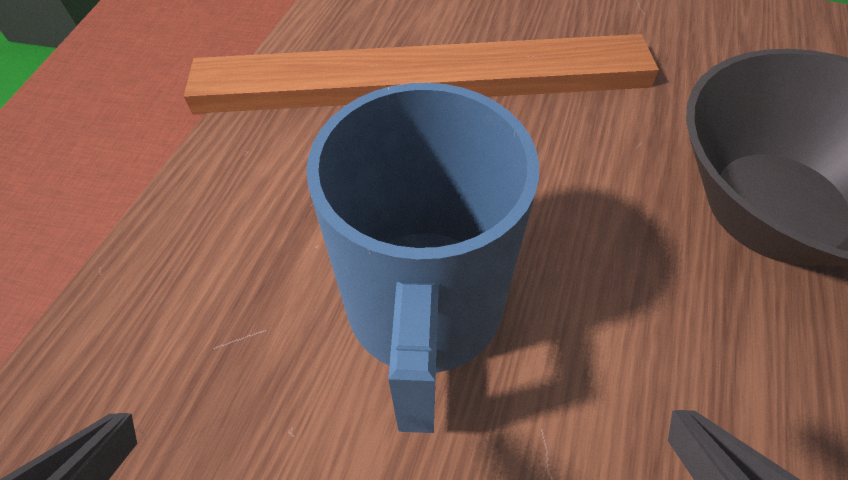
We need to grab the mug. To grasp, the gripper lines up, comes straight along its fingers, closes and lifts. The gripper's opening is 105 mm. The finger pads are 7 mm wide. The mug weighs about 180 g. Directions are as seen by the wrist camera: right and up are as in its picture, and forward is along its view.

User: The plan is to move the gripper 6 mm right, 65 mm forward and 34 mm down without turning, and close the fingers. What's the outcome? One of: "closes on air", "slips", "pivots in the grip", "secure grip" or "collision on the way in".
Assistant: closes on air
